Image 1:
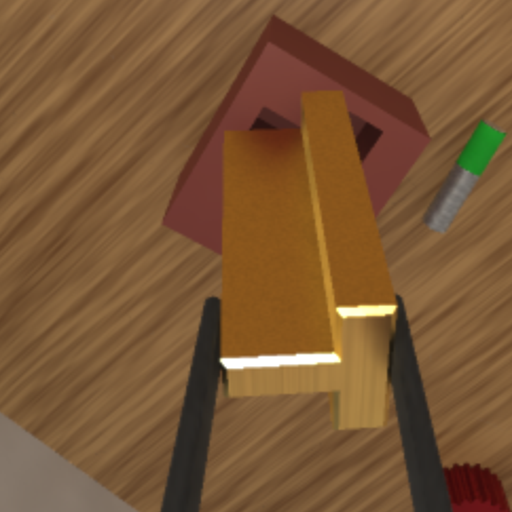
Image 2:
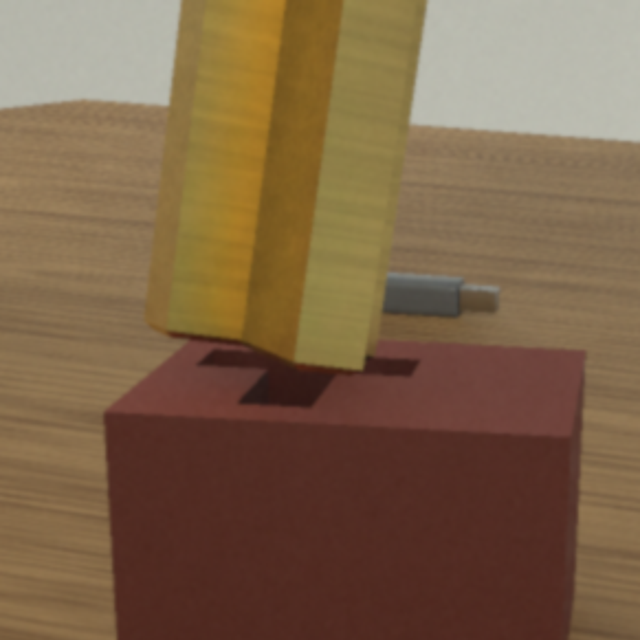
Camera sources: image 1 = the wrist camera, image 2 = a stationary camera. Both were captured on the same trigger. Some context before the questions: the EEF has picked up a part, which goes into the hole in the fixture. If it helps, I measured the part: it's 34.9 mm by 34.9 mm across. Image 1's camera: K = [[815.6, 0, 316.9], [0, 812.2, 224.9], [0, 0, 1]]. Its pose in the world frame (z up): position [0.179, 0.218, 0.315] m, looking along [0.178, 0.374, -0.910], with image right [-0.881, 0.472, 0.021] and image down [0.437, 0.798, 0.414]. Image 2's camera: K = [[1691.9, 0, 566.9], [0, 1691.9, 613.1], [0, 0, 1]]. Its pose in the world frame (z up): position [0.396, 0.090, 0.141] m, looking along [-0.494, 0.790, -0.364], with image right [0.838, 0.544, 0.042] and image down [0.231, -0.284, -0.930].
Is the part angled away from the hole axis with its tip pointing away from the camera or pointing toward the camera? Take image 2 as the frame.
toward
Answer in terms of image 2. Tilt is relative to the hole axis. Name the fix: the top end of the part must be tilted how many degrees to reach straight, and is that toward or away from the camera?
7 degrees toward the camera
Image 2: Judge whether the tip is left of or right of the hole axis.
left
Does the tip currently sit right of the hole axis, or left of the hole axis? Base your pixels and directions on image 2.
left
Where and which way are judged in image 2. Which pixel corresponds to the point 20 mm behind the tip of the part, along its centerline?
x=303, y=226
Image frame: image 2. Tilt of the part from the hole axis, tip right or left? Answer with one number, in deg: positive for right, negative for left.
-9
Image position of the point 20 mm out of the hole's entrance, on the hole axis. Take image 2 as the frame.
x=294, y=252
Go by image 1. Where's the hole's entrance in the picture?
x=304, y=150
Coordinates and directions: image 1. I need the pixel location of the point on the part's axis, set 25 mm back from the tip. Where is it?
x=287, y=187
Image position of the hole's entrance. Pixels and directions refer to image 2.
x=296, y=378
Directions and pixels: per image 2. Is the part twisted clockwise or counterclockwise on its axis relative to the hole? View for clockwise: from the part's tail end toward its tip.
counterclockwise
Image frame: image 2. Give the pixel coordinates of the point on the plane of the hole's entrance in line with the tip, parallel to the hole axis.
x=285, y=389
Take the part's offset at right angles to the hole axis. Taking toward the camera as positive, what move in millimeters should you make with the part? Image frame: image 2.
-7.4 mm
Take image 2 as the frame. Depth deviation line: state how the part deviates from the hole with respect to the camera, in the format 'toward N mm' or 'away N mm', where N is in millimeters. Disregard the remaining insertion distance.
toward 7.4 mm
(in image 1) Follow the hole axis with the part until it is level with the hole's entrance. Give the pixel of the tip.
x=283, y=137
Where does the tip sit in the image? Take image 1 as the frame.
x=283, y=143
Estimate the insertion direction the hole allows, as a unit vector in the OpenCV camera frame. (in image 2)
[-0.04, 0.93, 0.36]
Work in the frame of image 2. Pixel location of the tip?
x=285, y=356
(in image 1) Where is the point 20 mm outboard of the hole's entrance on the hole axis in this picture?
x=304, y=172
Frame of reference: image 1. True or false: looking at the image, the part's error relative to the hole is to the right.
False
